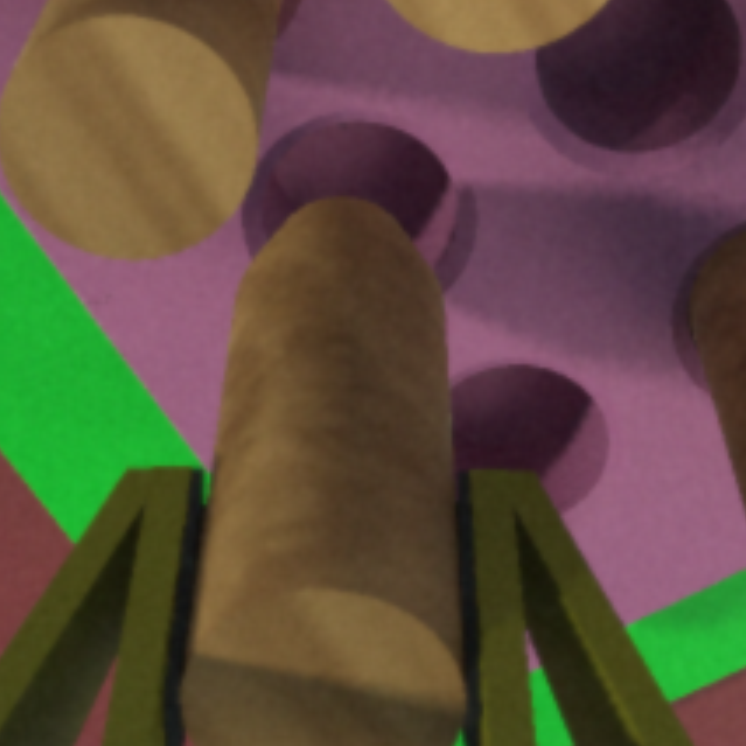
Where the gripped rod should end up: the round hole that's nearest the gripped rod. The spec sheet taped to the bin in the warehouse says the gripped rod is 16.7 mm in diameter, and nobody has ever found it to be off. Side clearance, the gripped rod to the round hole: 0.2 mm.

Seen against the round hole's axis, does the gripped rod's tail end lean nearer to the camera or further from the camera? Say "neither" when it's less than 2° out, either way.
further
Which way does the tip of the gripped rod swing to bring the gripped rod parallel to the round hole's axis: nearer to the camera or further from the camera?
further
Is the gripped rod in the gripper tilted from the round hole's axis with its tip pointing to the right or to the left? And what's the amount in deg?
0.2° left
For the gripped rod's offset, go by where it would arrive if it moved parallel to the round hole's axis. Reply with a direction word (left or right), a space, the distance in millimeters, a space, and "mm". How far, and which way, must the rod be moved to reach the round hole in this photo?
right 1 mm
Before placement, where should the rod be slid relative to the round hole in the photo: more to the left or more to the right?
It should be slid more to the right.
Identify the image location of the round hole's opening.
(359, 220)
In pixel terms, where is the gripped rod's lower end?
(341, 258)
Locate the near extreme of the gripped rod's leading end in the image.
(344, 196)
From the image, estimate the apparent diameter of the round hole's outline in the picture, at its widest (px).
198
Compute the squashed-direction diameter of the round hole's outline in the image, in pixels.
180
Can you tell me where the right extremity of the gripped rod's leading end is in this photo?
(410, 261)
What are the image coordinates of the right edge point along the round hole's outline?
(458, 224)
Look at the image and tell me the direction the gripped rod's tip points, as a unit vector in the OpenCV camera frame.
[0.03, -0.48, 0.88]
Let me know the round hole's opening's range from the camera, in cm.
17.7 cm
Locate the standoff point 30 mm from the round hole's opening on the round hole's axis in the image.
(354, 385)
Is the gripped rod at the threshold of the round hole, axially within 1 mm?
no
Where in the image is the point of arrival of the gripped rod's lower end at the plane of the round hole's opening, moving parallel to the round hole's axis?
(343, 220)
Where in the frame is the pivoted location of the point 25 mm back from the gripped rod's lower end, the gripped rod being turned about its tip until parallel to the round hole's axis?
(334, 403)
